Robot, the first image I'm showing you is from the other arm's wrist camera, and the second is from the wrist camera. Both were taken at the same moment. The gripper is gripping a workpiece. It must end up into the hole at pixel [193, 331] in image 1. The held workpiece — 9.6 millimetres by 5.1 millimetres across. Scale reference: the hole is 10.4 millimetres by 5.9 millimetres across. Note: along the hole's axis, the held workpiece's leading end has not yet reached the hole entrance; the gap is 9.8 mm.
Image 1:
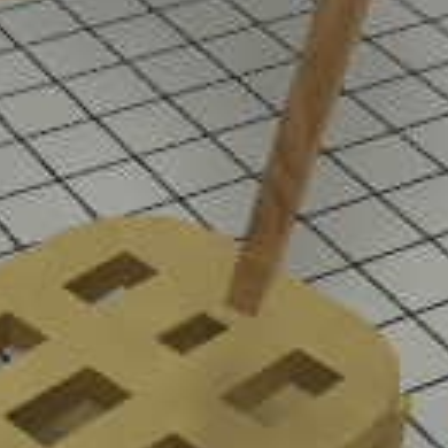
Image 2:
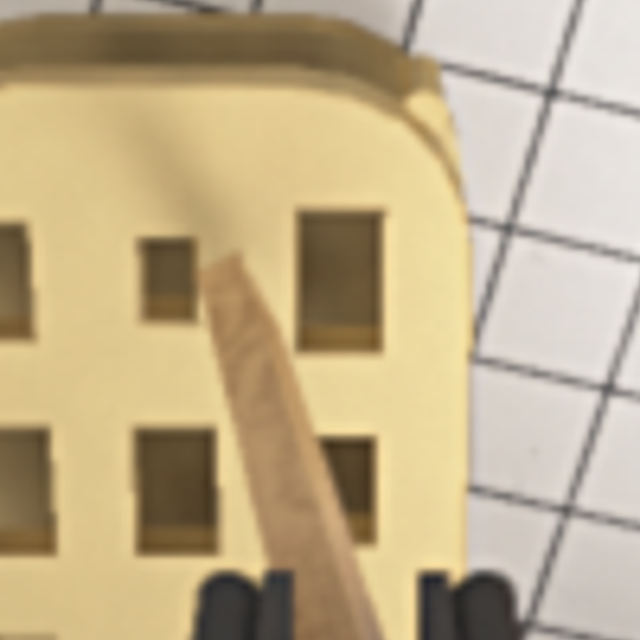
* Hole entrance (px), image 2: [167, 282]
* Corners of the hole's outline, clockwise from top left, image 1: [156, 336], [202, 309], [229, 325], [183, 353]
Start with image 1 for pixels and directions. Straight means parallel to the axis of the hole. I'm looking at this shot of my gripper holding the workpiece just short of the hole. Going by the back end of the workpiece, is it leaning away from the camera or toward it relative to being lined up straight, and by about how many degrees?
Toward the camera, 3°
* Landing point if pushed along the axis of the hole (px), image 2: [242, 260]
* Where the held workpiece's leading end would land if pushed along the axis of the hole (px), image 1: [243, 347]
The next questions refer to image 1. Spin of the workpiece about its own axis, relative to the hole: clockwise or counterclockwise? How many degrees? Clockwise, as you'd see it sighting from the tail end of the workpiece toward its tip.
Counterclockwise, 25 degrees
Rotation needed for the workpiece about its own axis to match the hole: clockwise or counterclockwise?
Clockwise
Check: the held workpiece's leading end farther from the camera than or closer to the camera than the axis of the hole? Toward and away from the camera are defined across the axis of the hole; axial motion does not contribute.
Closer
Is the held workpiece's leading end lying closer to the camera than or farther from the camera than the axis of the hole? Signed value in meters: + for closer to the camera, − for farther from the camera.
0.003
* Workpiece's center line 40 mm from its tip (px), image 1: [331, 38]
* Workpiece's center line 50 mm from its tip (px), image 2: [303, 523]
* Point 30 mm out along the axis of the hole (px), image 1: [206, 151]
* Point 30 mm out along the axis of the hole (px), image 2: [139, 414]
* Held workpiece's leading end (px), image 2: [237, 298]
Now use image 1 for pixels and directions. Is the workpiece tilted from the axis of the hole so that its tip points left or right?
Left
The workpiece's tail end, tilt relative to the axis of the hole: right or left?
Right
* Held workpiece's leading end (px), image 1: [249, 293]
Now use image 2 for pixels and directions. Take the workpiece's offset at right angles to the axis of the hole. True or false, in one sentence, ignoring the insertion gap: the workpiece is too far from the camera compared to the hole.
False, it is not too far from the camera.
